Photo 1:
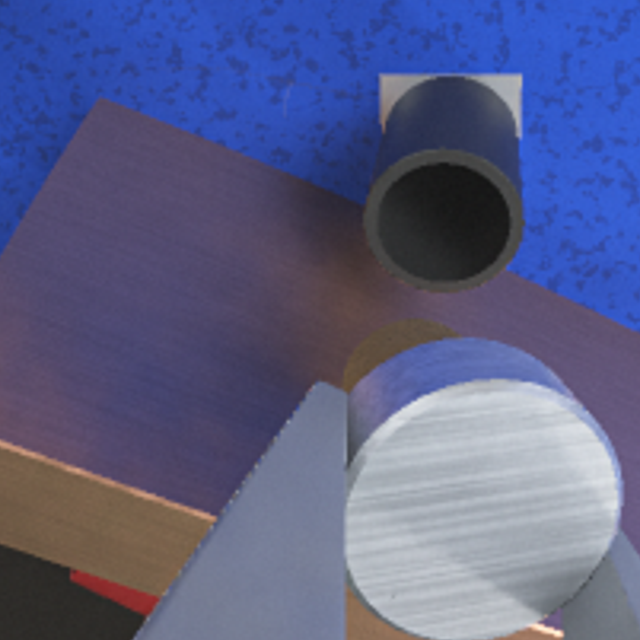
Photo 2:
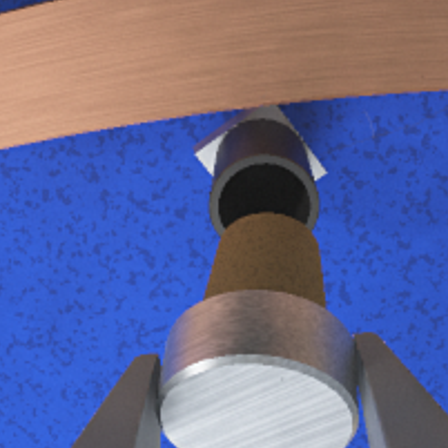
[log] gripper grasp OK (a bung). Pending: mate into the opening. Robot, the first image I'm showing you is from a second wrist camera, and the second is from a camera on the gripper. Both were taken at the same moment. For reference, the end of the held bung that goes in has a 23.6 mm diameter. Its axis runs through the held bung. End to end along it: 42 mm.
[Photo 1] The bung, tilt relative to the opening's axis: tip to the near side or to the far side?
far side
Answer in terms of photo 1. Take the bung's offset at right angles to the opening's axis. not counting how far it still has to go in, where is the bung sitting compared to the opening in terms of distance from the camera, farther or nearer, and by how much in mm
farther, 4.9 mm
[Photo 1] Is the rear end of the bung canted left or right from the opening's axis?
right
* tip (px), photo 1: (411, 385)
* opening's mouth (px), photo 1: (443, 224)
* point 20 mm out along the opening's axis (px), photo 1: (439, 277)
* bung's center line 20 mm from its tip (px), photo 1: (441, 442)
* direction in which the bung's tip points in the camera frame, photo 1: [-0.27, -0.46, 0.85]
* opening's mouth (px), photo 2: (264, 207)
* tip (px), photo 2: (268, 252)
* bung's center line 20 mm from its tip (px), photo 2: (263, 326)
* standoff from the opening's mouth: 43.9 mm
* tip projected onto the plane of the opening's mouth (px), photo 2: (264, 186)
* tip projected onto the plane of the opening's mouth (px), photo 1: (425, 247)
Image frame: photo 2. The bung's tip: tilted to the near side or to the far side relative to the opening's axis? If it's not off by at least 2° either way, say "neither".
near side
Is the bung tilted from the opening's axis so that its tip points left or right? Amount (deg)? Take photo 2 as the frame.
5.6° right
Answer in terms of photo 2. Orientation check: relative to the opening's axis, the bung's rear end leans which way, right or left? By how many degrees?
5.6° left
